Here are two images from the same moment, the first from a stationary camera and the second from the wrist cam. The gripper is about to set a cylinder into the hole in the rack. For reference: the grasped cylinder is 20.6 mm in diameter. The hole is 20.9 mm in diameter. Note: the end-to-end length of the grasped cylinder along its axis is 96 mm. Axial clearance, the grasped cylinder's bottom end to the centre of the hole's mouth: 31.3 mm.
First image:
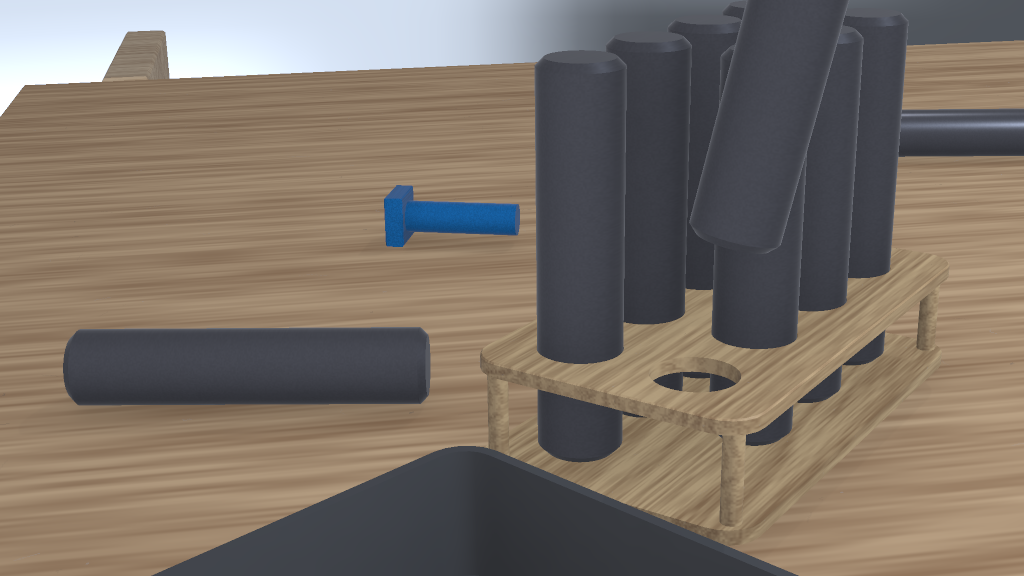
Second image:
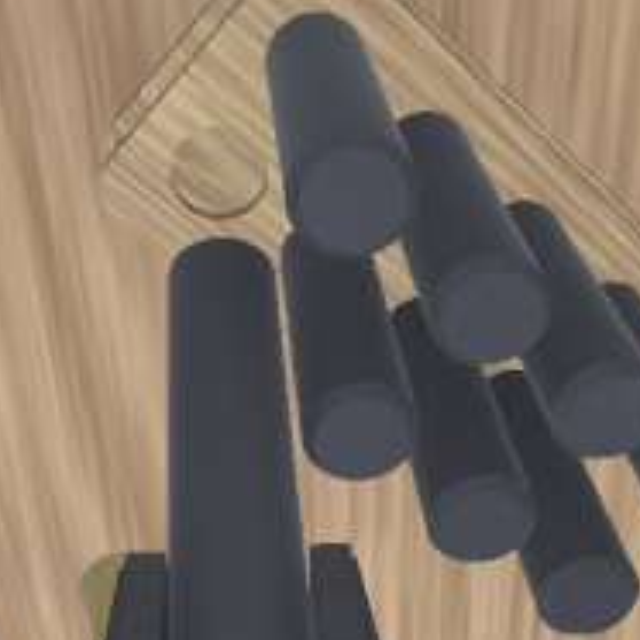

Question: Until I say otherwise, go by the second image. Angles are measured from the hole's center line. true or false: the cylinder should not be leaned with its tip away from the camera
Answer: false

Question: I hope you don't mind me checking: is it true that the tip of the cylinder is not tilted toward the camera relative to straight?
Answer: No

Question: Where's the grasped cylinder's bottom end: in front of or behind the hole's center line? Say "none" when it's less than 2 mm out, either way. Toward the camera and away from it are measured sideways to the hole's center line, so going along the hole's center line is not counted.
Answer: Behind

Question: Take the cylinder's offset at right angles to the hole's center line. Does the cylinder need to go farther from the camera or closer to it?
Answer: Closer to the camera, by 7.6 mm.

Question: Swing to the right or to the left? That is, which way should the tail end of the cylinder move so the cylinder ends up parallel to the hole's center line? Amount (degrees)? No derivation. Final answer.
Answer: Left, 1°

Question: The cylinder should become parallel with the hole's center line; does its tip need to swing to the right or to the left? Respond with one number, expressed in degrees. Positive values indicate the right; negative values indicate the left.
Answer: +1
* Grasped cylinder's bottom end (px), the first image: (732, 241)
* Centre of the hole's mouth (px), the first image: (694, 374)
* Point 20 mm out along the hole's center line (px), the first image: (697, 291)
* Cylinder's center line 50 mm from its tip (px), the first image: (792, 17)
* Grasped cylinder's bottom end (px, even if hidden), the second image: (221, 273)
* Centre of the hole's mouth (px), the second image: (219, 174)
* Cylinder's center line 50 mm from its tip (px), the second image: (232, 475)
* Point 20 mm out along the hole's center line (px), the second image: (220, 212)
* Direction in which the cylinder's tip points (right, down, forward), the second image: [-0.10, -0.71, 0.69]
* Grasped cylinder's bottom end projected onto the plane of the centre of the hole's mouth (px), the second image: (220, 207)
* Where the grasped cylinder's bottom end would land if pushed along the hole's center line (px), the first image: (727, 372)
